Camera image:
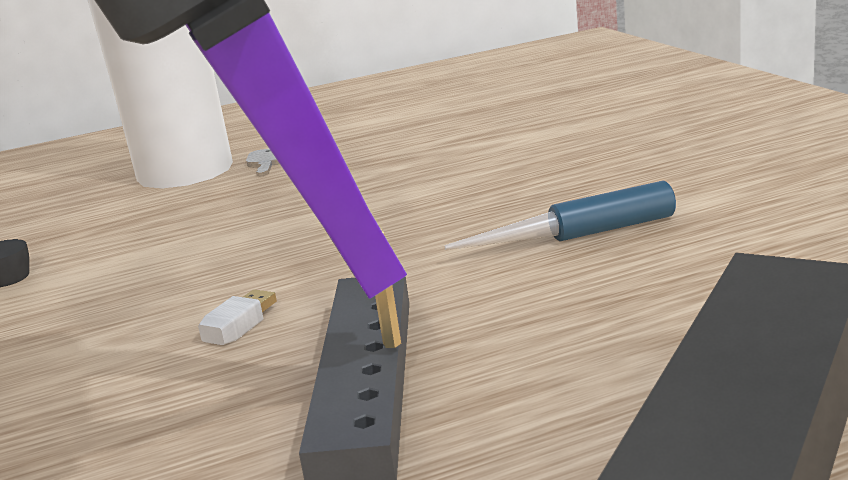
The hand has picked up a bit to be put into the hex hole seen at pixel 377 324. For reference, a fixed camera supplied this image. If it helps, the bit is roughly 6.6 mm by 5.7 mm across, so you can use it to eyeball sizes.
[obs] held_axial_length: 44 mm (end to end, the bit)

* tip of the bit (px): (392, 344)
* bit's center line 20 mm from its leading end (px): (384, 294)
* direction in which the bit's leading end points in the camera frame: [0.12, 0.89, 0.44]
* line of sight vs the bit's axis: 59 degrees
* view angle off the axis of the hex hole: 63 degrees
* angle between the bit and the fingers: 20 degrees
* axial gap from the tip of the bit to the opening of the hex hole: 0.3 cm
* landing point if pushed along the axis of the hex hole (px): (393, 351)
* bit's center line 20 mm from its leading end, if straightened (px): (384, 293)

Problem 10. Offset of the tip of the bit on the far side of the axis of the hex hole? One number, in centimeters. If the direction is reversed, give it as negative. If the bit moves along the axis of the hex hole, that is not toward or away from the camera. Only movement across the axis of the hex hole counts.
-2.2

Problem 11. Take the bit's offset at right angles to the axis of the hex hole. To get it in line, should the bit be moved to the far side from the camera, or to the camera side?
To the far side from the camera, 22 mm.

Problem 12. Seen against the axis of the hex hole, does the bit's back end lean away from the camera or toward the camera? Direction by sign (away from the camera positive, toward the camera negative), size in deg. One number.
-3

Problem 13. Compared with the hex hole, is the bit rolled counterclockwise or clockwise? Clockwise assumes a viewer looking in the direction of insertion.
counterclockwise

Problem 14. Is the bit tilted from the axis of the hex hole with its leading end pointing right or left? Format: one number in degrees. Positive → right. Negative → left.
0
